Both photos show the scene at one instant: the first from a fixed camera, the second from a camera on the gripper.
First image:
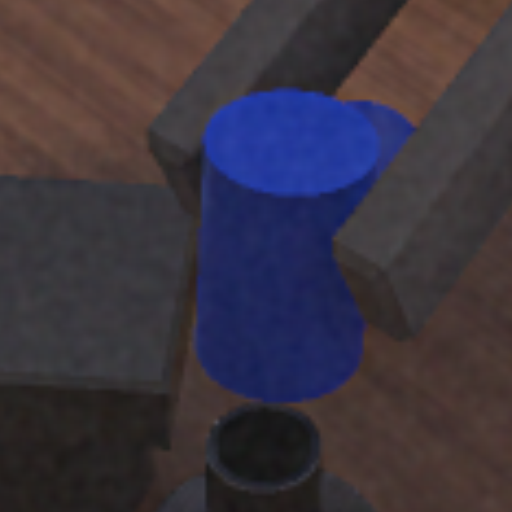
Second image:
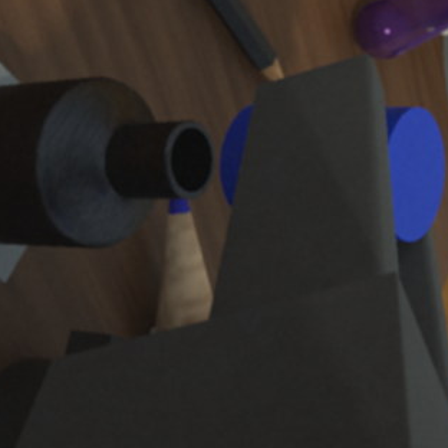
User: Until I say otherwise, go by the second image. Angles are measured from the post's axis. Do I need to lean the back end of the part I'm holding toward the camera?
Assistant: No.

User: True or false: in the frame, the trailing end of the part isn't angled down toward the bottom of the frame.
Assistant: False

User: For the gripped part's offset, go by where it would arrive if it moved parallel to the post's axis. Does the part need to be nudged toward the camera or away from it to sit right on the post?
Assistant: Away from it
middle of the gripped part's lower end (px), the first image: (278, 347)
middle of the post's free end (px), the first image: (263, 444)
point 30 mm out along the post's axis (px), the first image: (262, 237)
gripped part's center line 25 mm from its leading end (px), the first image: (291, 152)
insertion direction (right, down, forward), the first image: [-0.02, 0.85, 0.53]
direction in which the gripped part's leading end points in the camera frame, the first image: [-0.07, 0.89, 0.45]
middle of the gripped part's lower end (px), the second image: (257, 161)
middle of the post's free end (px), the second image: (192, 159)
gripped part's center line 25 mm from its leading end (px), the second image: (407, 173)
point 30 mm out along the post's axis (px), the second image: (361, 155)
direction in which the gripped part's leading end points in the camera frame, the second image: [-0.85, -0.02, 0.52]
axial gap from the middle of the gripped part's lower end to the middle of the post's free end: 13.7 mm
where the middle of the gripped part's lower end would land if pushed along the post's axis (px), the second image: (185, 163)
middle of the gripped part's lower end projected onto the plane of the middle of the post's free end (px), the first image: (278, 438)
